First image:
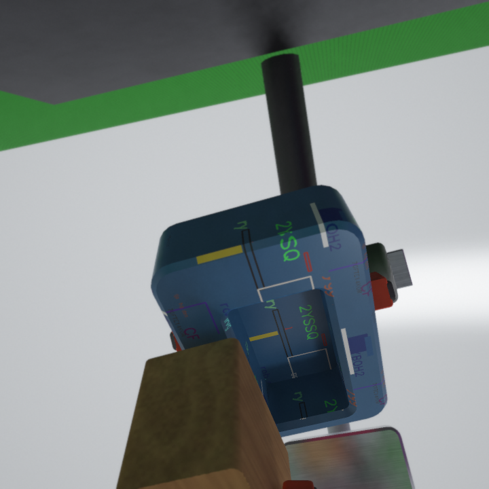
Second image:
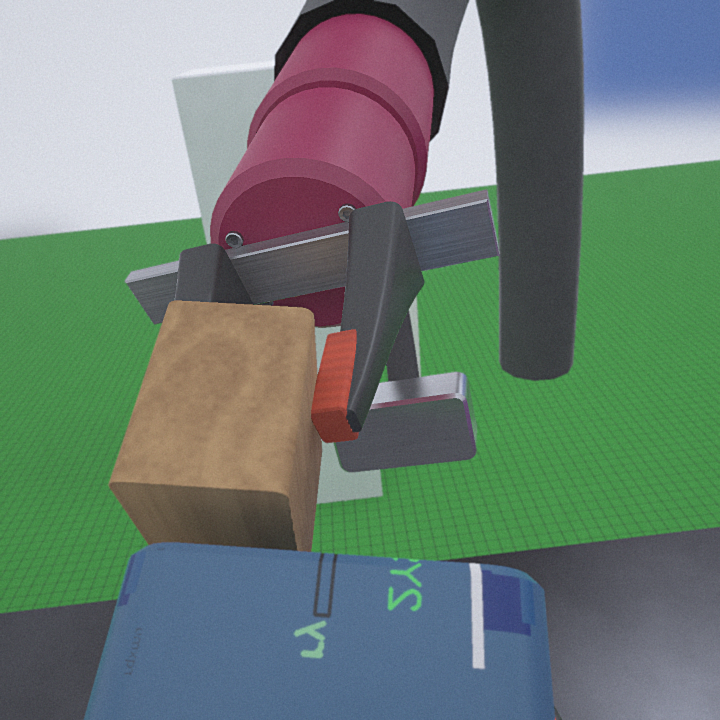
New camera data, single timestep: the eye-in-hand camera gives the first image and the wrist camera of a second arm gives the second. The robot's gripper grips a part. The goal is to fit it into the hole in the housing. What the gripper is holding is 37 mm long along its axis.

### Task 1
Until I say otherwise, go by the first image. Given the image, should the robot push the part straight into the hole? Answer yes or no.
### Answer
No. Swing the part's back end 3° to the far side, pivoting on its leading end. Move the part 24 mm right and 6 mm to the near side. Then push it straight in.
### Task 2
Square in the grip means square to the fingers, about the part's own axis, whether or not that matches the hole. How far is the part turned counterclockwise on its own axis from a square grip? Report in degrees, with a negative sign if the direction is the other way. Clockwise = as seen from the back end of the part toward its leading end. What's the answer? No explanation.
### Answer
20
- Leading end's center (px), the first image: (222, 412)
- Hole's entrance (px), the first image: (295, 369)
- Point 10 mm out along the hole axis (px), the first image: (300, 396)
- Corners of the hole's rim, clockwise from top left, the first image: (225, 316), (324, 291), (351, 412), (272, 430)
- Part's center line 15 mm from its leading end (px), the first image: (221, 458)
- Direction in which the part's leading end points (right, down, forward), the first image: [-0.03, -0.50, 0.86]
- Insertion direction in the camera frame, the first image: [-0.06, -0.55, 0.84]
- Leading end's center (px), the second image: (224, 553)
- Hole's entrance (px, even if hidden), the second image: (353, 611)
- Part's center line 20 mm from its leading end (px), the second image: (243, 457)
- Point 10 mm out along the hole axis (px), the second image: (357, 555)
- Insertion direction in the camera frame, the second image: [-0.08, 0.83, -0.56]
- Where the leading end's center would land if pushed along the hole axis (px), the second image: (215, 598)
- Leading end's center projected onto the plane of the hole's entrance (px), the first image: (222, 390)
